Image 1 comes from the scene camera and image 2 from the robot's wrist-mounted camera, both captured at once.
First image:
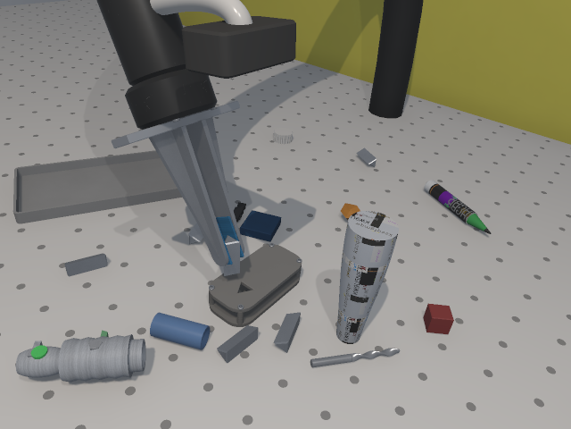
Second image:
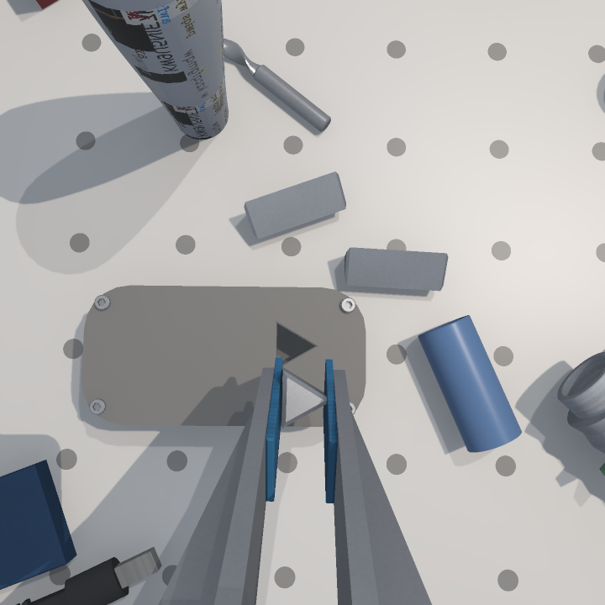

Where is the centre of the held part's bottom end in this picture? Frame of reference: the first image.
[230, 272]

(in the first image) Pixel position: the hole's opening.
[244, 287]

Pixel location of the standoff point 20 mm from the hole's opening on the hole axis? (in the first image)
[244, 269]

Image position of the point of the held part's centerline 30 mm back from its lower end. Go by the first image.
[230, 243]

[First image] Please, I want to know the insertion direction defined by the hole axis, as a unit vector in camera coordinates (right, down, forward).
[-0.08, 0.82, 0.57]

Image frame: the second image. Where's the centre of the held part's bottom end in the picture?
[295, 390]

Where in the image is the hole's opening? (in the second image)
[289, 345]

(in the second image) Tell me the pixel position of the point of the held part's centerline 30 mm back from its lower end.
[298, 399]

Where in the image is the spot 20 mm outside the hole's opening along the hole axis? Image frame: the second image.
[288, 343]

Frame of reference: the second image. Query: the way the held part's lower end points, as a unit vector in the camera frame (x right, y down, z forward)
[-0.04, 0.09, 1.00]

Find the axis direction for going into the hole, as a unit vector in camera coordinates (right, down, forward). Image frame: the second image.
[-0.01, 0.11, 0.99]

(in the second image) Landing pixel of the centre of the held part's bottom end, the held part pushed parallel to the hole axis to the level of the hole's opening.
[295, 389]

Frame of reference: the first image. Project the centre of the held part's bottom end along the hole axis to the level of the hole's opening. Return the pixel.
[230, 281]

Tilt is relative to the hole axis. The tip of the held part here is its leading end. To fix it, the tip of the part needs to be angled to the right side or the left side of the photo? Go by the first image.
It needs to be angled to the left side.

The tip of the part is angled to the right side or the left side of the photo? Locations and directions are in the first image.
It is angled to the right side.

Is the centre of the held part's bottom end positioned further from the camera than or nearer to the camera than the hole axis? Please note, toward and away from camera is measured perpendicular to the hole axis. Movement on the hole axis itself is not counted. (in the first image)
further

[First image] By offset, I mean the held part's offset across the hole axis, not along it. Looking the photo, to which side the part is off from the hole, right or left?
Left

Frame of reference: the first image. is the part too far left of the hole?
yes

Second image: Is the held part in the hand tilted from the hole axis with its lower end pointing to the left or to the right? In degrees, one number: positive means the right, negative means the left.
-1
